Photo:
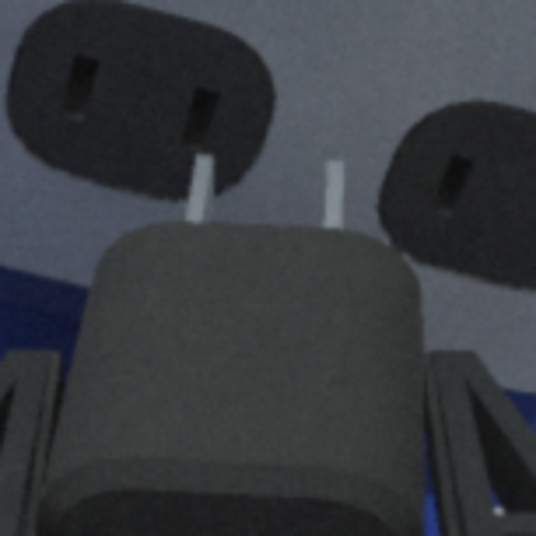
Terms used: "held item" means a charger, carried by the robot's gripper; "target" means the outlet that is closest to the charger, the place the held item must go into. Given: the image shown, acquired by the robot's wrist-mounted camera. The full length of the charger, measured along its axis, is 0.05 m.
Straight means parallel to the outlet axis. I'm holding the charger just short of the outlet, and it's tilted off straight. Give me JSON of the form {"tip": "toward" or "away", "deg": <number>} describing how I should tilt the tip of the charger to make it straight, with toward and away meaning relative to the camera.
{"tip": "away", "deg": 2.6}
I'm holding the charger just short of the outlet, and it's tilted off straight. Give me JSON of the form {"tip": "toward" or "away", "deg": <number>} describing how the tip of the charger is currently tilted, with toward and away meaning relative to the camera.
{"tip": "toward", "deg": 2.6}
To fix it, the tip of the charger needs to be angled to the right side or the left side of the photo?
It needs to be angled to the left side.
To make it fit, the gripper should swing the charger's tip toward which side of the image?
Left
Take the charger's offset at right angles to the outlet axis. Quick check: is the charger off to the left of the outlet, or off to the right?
It's off to the right.
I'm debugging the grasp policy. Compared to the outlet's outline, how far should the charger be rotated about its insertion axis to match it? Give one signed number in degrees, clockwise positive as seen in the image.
16.0°
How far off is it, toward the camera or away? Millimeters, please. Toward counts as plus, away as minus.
-2 mm
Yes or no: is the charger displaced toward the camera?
No
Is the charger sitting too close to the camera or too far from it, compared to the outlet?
Too far
